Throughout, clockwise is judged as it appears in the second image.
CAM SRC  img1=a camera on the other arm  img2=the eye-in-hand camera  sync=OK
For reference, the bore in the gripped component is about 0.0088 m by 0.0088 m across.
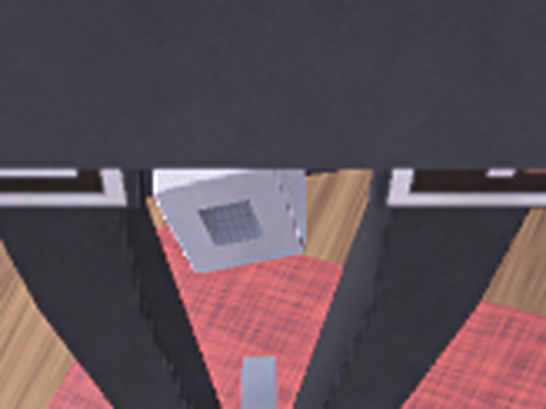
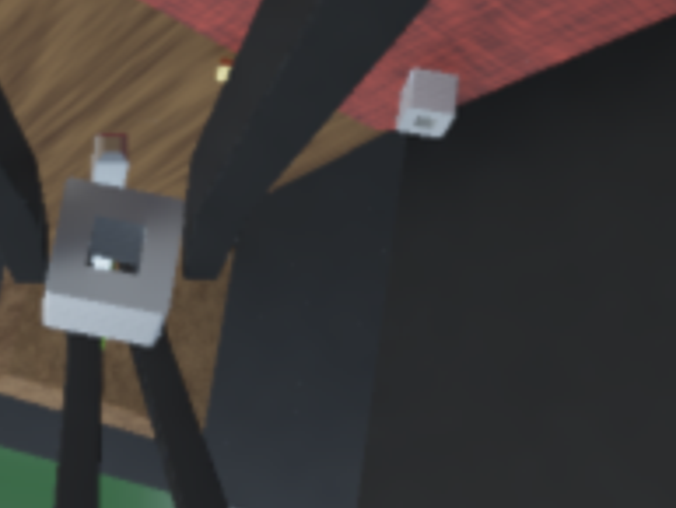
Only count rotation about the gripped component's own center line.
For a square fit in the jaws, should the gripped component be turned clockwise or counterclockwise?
counterclockwise

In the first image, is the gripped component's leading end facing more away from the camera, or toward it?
toward
